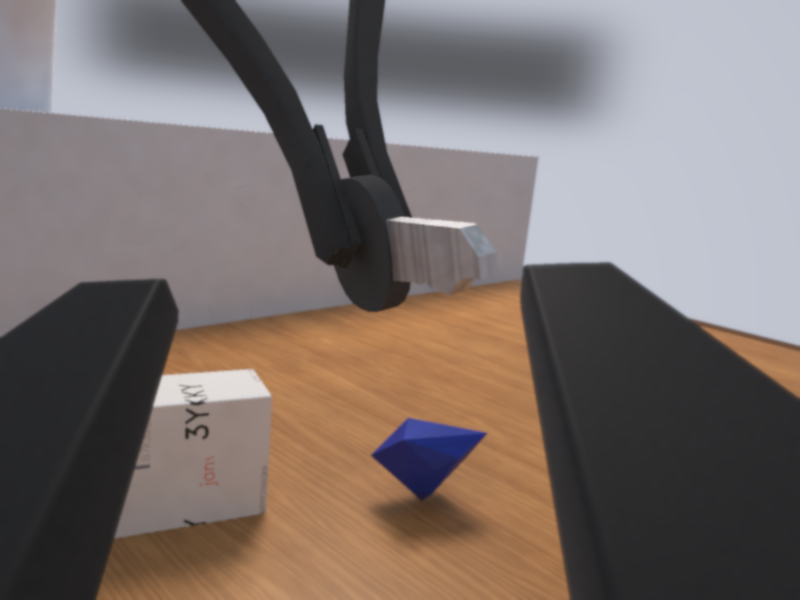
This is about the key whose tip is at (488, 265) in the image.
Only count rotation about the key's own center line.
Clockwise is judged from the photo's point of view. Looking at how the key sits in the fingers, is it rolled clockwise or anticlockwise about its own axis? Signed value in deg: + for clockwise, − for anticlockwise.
-11

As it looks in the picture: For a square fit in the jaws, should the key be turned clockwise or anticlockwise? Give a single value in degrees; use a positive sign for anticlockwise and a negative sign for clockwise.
-11

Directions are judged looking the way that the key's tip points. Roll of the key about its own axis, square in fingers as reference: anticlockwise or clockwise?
Clockwise

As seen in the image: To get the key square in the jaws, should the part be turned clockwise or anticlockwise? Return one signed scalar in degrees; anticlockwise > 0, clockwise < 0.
-11
